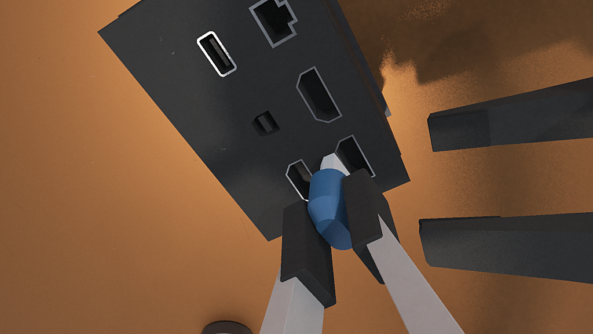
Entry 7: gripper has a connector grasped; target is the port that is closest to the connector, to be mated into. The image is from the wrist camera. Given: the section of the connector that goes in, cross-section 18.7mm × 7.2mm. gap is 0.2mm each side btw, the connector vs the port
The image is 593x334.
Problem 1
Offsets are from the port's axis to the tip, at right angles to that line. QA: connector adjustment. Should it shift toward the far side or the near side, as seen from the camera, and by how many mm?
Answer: Near side, 1.7 mm
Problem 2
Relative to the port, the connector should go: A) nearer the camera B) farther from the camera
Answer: A
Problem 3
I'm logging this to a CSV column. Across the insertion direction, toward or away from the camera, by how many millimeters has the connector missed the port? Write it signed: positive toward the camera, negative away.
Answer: -1.7
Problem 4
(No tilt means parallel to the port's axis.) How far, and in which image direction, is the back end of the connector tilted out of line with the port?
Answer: 7° to the left
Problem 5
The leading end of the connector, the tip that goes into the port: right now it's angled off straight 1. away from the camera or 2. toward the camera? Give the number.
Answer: 2
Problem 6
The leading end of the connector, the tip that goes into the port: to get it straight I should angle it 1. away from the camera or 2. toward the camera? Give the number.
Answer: 1
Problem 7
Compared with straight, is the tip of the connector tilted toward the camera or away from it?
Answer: The tip is tilted 8° toward the camera.
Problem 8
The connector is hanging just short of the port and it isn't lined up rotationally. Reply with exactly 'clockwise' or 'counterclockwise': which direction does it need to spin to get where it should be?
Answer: clockwise
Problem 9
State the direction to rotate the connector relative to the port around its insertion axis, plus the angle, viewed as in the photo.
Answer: clockwise, 4°
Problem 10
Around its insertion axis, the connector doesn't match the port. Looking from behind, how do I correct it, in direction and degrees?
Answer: Clockwise by 4°
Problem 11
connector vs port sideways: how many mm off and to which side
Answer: 6.2 mm, left
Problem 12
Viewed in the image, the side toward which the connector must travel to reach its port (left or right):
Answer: Right
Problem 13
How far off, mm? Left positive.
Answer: 6.2 mm
